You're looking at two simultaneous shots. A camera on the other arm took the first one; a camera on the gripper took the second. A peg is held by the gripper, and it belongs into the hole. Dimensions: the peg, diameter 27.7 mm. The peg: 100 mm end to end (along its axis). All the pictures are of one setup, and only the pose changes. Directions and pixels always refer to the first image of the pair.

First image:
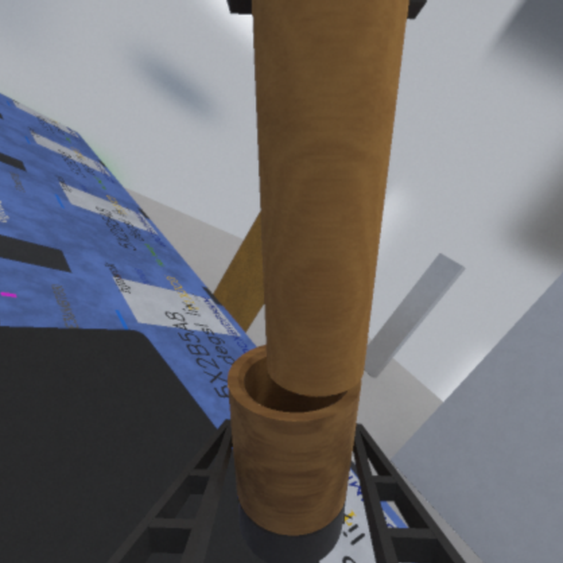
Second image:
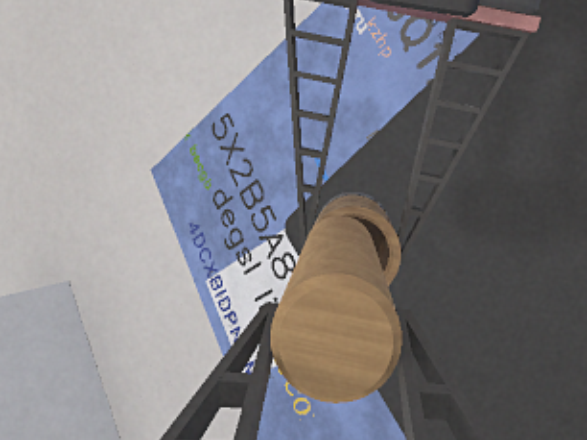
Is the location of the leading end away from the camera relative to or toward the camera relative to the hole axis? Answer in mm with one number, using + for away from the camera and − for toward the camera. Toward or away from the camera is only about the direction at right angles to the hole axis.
-1.3

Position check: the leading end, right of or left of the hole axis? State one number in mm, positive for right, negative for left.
6.0

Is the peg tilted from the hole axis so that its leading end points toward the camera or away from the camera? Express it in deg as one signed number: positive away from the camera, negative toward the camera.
1
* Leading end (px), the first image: (314, 370)
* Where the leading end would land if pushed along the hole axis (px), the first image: (314, 377)

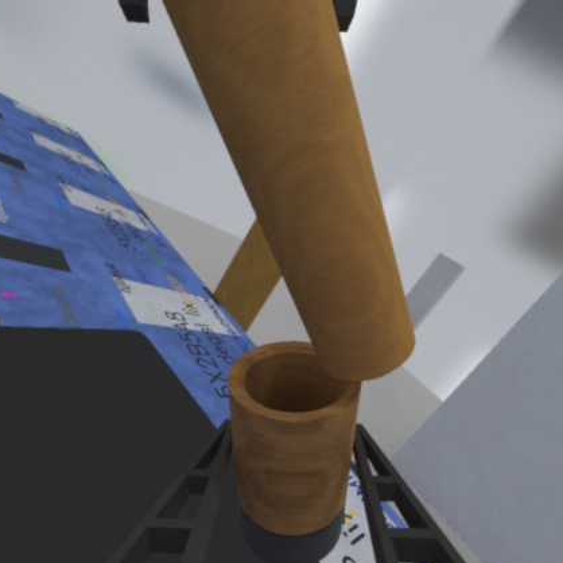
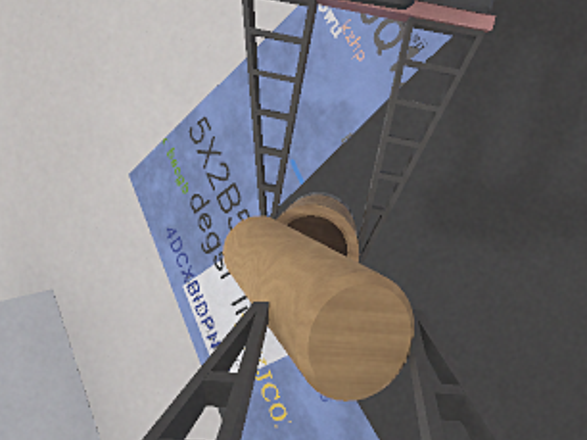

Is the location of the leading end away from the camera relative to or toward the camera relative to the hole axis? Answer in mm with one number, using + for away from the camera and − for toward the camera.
4.6

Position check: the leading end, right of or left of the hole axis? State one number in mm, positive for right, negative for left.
20.8

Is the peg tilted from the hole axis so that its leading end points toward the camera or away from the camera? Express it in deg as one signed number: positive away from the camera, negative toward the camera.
7
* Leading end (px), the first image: (367, 352)
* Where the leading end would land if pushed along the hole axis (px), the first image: (364, 372)

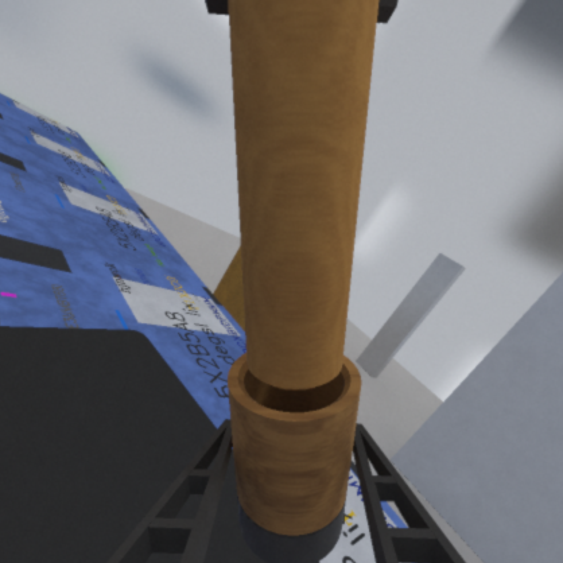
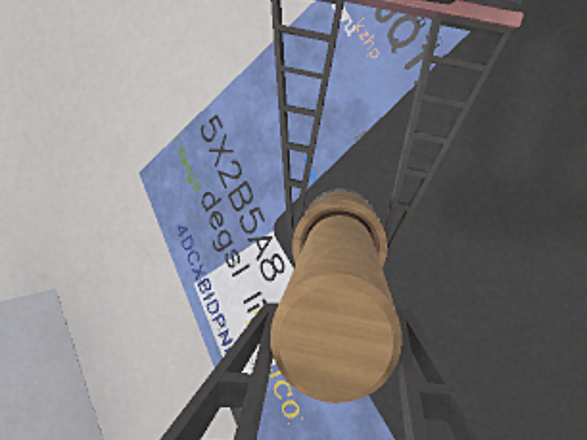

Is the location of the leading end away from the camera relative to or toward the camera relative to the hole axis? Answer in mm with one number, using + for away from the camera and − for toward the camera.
0.0

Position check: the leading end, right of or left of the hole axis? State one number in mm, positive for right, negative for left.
0.0

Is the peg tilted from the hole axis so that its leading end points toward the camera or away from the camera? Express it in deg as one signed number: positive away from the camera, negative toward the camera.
0
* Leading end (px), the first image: (294, 365)
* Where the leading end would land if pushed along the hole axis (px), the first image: (294, 374)
